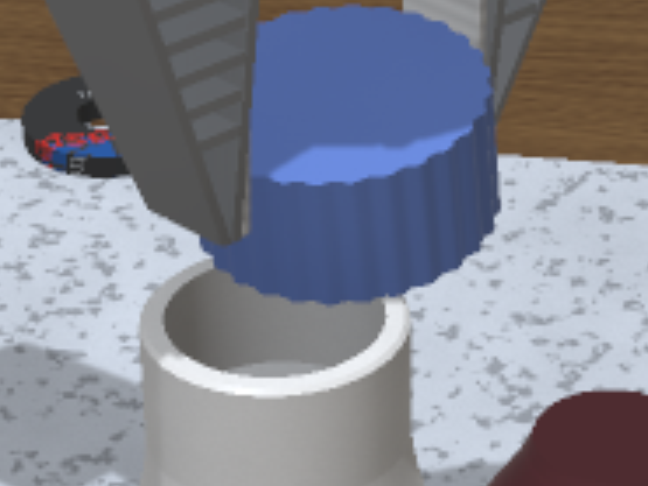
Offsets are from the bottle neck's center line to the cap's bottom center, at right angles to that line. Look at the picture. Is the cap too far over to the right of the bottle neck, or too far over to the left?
right
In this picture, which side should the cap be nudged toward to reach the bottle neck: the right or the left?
It should be nudged toward the left.
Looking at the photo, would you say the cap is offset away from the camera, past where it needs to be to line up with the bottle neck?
Yes
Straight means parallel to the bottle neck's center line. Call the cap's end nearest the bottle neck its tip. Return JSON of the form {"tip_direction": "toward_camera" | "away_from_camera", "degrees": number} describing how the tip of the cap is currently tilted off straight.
{"tip_direction": "away_from_camera", "degrees": 5.6}
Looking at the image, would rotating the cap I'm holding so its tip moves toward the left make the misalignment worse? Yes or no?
No
